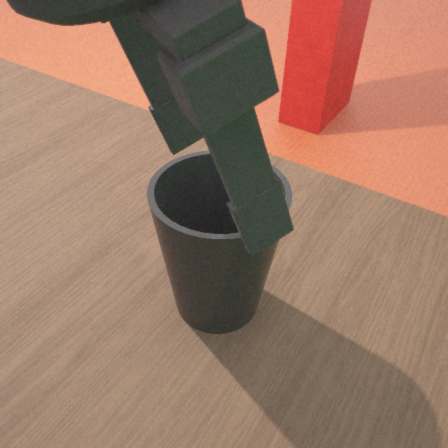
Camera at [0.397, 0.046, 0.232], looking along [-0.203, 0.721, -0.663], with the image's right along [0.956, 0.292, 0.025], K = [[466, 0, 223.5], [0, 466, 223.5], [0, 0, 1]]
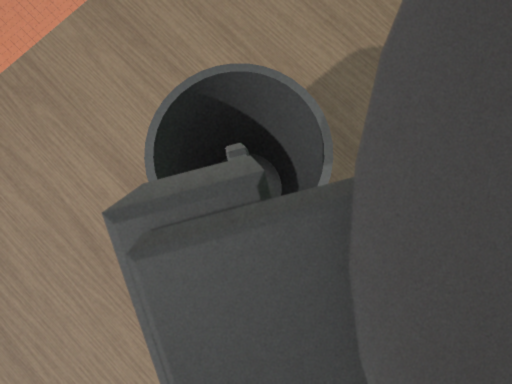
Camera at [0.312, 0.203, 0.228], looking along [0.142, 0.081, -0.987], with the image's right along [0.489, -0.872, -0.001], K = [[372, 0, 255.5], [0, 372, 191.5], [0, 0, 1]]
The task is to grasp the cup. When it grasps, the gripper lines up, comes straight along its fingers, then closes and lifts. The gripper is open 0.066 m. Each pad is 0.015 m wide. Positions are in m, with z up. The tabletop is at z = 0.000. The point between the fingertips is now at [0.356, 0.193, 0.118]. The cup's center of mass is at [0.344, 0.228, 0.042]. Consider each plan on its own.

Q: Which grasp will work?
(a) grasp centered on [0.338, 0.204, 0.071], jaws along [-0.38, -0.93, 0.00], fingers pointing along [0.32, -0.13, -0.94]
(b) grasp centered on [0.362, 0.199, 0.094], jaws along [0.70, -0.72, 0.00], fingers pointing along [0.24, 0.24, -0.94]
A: (a)

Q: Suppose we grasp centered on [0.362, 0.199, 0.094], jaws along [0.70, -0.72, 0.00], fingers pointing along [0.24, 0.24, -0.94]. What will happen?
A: The fingers miss it, and close on air.

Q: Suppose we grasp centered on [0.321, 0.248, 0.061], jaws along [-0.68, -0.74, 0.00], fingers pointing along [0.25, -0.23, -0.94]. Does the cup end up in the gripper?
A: No.
